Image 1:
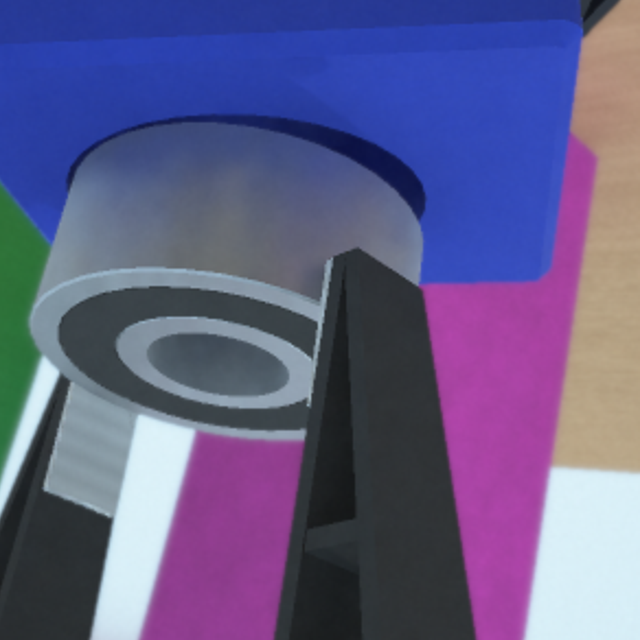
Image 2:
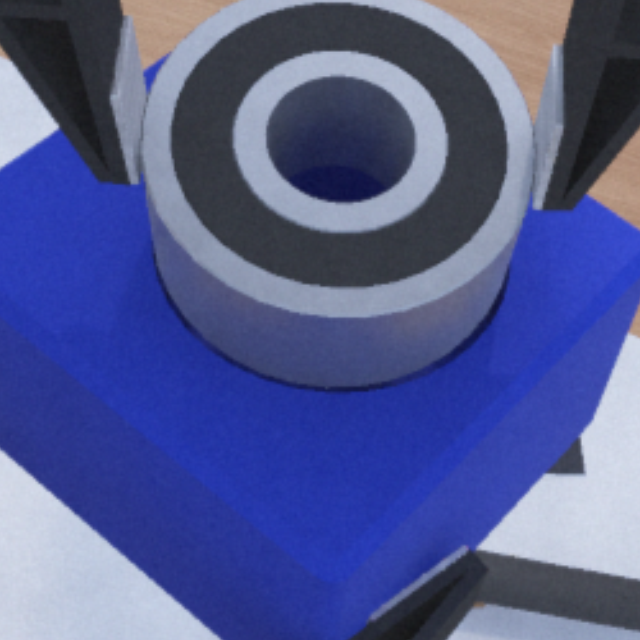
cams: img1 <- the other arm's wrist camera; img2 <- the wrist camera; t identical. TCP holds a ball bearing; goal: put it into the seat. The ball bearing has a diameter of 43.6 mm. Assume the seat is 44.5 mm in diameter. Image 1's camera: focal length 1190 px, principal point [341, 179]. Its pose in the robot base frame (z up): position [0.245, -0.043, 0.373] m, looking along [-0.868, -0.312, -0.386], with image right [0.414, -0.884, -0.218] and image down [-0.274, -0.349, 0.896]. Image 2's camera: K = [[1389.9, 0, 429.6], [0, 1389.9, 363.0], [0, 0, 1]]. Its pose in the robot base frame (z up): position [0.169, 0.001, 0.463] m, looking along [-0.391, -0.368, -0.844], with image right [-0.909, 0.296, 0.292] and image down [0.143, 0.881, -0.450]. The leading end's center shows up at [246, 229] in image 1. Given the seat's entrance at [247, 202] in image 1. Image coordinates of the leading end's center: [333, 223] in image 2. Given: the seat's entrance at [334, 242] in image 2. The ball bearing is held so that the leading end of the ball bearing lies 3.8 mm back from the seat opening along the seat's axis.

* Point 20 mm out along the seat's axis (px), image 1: [238, 356]
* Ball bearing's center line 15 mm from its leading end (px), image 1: [223, 338]
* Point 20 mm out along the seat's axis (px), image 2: [344, 130]
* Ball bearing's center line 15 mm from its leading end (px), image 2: [339, 155]
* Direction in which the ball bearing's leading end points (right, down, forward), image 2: [-0.11, 0.41, 0.91]
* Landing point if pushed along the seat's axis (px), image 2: [332, 242]
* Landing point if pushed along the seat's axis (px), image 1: [248, 201]

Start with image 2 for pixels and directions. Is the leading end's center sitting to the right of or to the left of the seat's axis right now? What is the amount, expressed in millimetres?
0 mm

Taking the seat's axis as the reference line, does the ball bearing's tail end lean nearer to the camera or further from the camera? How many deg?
Nearer, 10 degrees

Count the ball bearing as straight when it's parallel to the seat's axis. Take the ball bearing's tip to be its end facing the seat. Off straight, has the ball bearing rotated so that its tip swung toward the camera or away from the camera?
Away from the camera
